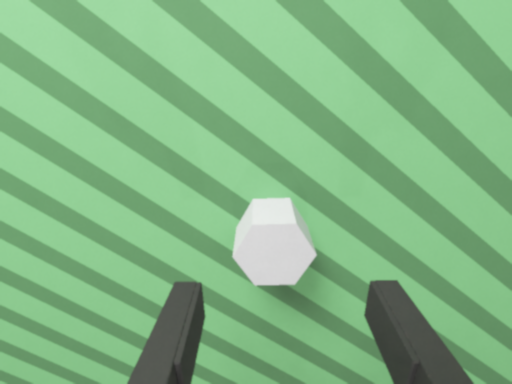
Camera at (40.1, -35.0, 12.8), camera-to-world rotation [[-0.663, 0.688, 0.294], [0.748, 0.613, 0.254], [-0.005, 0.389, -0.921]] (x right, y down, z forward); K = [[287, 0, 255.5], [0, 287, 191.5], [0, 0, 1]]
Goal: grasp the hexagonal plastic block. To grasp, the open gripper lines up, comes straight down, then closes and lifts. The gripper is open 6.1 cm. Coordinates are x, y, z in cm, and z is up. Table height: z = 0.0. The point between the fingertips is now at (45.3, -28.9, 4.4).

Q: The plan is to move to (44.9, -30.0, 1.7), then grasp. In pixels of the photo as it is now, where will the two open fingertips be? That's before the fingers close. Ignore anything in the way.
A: (202, 237) and (338, 235)

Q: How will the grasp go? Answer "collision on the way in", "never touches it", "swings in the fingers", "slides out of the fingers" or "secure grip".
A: secure grip
